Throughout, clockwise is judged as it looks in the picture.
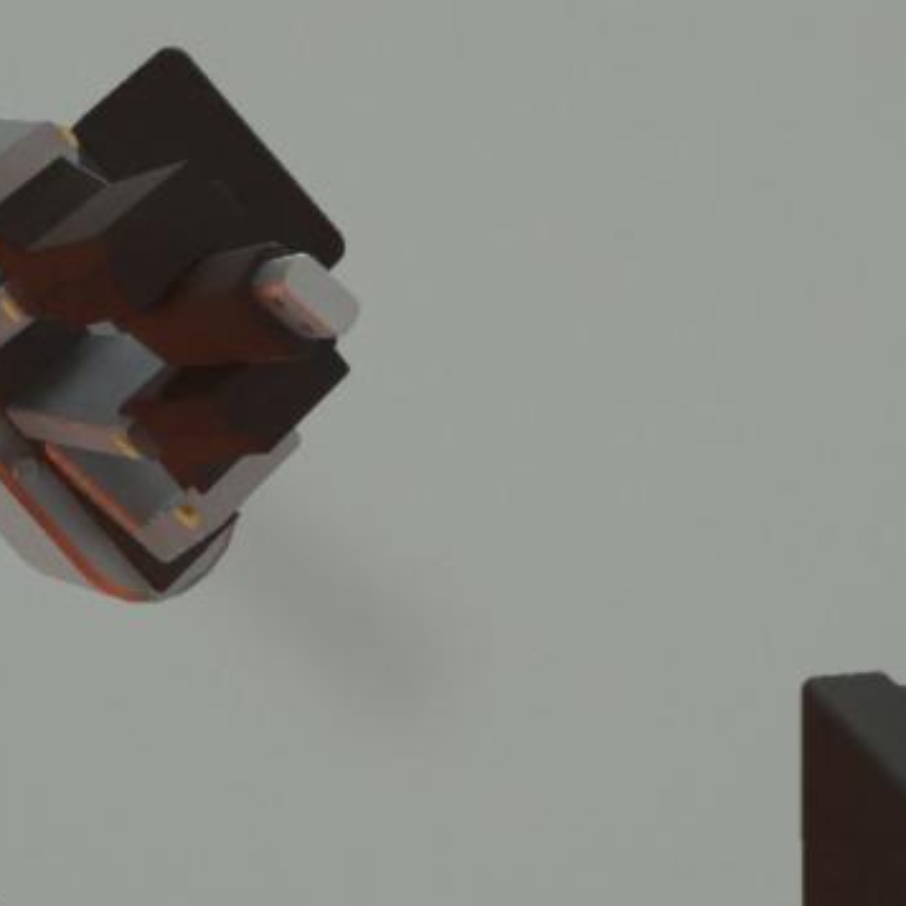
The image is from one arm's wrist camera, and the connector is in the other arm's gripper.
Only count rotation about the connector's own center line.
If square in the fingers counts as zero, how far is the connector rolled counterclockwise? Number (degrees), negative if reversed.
13
